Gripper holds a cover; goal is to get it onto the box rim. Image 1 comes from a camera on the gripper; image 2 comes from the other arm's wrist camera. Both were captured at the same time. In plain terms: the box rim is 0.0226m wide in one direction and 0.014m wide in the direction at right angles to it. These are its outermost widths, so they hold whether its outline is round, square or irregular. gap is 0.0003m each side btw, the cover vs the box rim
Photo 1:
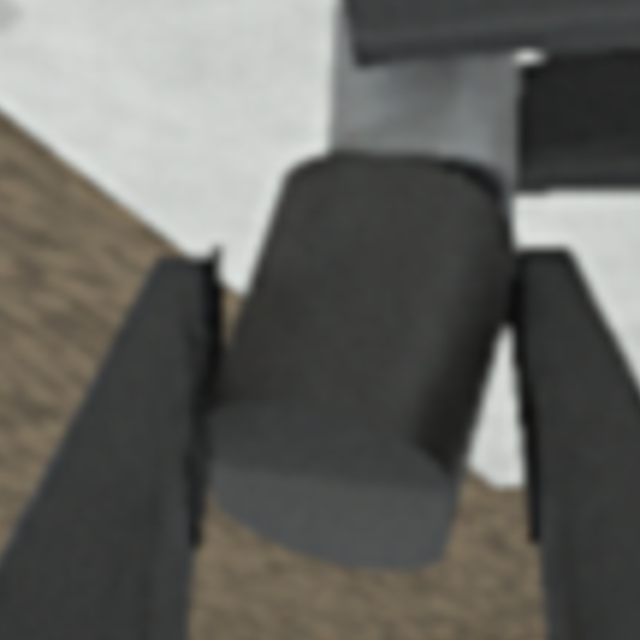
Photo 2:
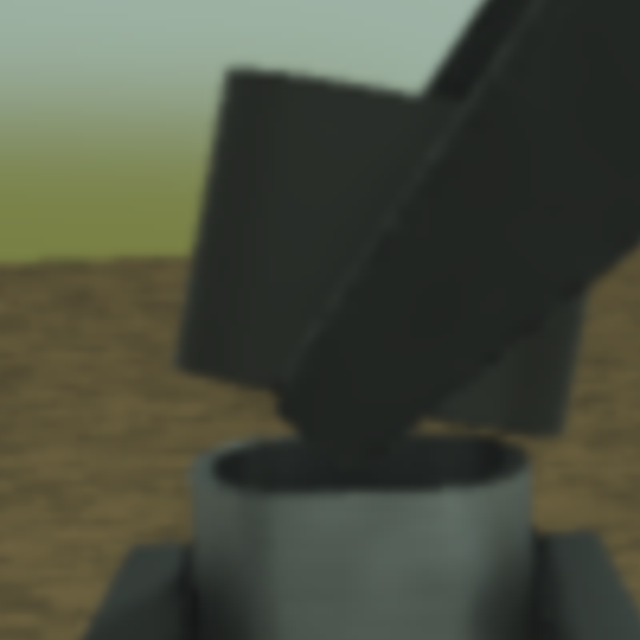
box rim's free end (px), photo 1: (422, 206)
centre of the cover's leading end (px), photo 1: (397, 249)
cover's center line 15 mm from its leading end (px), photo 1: (345, 428)
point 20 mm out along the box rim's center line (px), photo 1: (414, 469)
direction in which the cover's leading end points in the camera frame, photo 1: [0.23, -0.83, 0.51]
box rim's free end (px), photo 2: (359, 462)
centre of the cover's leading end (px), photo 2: (367, 402)
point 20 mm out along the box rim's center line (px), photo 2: (348, 164)
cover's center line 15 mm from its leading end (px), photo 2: (407, 181)
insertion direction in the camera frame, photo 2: [0.03, 0.95, 0.30]
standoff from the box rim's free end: 0.0036 m
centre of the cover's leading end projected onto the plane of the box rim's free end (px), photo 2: (369, 454)
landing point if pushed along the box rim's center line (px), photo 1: (399, 203)
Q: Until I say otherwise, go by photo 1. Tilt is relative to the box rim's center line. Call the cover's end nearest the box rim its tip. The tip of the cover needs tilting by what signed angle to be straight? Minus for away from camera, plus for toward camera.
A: +12°
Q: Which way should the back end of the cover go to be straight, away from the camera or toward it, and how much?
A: Away from the camera, 12 degrees.
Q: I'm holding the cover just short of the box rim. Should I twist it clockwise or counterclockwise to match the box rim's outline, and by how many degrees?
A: Counterclockwise, 2 degrees.
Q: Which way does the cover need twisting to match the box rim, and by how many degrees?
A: Counterclockwise, 2°
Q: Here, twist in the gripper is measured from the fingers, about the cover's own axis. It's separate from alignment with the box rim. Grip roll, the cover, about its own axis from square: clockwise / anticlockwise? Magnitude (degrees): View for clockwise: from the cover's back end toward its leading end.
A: 2° clockwise
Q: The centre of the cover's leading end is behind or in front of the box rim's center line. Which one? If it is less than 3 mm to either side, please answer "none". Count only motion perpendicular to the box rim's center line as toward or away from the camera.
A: none
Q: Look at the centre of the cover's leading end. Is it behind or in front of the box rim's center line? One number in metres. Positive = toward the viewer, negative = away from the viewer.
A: 0.0006
